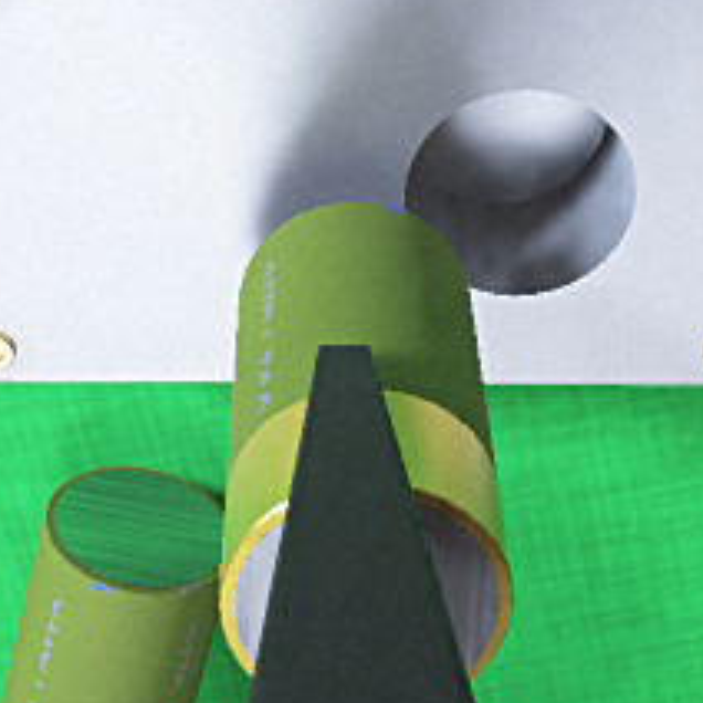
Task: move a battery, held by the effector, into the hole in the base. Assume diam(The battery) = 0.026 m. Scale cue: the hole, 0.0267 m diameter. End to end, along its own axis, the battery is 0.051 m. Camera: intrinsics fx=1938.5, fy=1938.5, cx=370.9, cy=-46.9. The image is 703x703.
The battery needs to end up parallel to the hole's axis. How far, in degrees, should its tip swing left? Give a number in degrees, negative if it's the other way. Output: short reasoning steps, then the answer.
Tip at [354, 302]
10 mm back along its center line: [356, 352]
If it were straight, that would be at [356, 352]
The difference has a component of 0.0 px right
At about 9.33 px/mm, that's 0.0 / 9.33 = 0.0 mm
Its rear end leans asin(0.0 / 10) = 0° that way
=> 0
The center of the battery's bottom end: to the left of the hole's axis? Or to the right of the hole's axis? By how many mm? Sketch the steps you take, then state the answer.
Tip at [354, 302], hole at [520, 195]
Gap along the axis ≈ 8.6 mm
Pushed straight in, it lands at [352, 263]
Its miss has a component of 174.9 px left
Scale that way ≈ 8.67 px/mm
Offset = 174.9 / 8.67 = 20.2 mm
=> 20.2 mm left
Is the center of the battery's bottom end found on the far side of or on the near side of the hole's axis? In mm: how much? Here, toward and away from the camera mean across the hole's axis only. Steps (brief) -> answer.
Tip at [354, 302], hole at [520, 195]
Gap along the axis ≈ 8.6 mm
Pushed straight in, it lands at [352, 263]
Its miss has a component of 47.4 px to the far side
Scale that way ≈ 7.6 px/mm
Offset = 47.4 / 7.6 = 6.2 mm
=> 6.2 mm to the far side
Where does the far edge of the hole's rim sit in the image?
[531, 295]
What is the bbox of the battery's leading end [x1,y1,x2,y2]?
[239, 201, 469, 399]
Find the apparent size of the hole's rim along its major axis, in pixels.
233
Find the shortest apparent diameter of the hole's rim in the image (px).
203
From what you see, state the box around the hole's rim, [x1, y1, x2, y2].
[405, 91, 636, 295]
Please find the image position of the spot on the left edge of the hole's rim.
[405, 209]
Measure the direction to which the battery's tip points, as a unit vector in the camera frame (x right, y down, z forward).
[-0.03, -0.37, 0.93]
